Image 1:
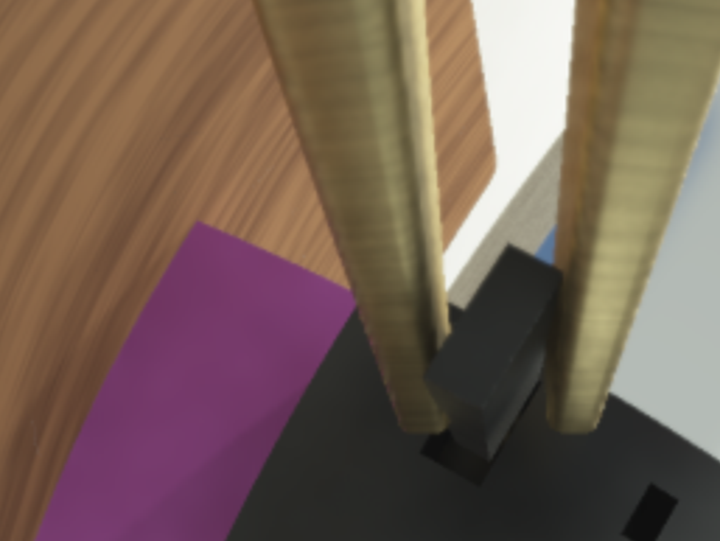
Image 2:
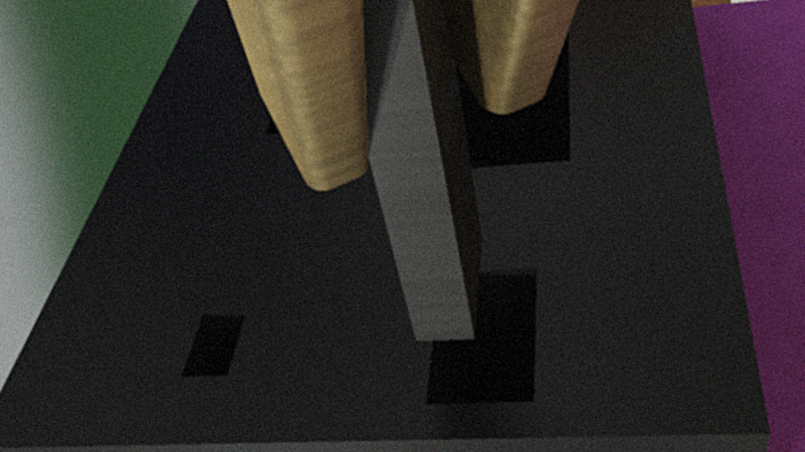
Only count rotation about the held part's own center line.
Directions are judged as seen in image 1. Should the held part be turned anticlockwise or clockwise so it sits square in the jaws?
anticlockwise
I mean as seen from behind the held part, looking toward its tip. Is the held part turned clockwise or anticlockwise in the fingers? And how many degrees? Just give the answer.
30° clockwise
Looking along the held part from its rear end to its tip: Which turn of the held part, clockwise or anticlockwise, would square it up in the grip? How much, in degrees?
30° anticlockwise
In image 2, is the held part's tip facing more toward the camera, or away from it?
away
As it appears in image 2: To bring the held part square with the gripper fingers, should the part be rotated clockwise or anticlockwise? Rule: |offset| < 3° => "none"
anticlockwise
